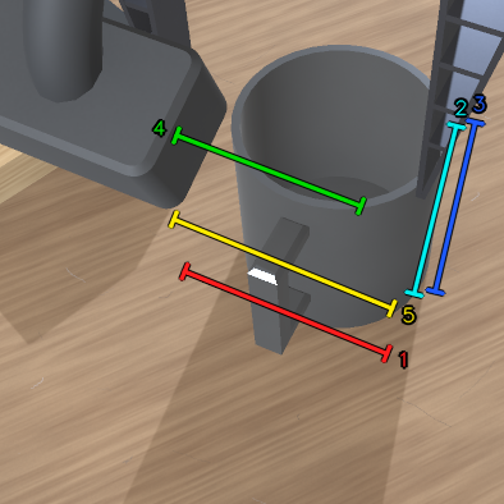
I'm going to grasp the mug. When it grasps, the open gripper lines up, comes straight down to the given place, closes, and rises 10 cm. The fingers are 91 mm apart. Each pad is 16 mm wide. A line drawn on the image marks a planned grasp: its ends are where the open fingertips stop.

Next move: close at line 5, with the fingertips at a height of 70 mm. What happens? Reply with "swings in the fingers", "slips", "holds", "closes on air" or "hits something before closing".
holds
